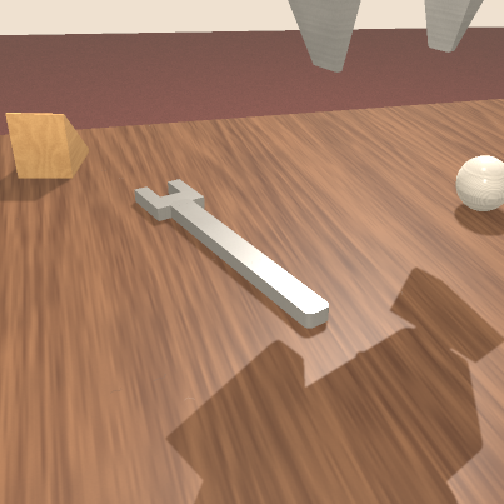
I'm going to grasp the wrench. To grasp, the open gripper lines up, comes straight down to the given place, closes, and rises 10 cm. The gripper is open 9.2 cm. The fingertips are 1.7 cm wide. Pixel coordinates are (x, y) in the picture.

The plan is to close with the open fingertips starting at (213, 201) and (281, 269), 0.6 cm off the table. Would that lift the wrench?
No.
